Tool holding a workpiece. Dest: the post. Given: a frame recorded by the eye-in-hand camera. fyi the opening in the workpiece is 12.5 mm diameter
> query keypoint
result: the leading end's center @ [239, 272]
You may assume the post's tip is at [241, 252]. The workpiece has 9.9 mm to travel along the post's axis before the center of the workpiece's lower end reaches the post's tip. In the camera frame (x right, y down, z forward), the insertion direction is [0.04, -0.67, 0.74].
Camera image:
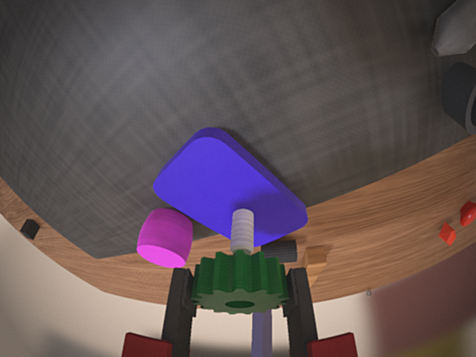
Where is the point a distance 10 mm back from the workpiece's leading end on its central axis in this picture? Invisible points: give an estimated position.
[239, 292]

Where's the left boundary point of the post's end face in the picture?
[232, 252]

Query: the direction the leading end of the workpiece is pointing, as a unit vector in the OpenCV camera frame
[0.00, -0.61, 0.79]

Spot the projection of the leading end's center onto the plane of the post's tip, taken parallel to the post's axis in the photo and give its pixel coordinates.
[240, 253]

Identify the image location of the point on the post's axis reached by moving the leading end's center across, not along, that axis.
[240, 271]

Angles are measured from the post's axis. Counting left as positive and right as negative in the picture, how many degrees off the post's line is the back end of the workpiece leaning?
-2.4°
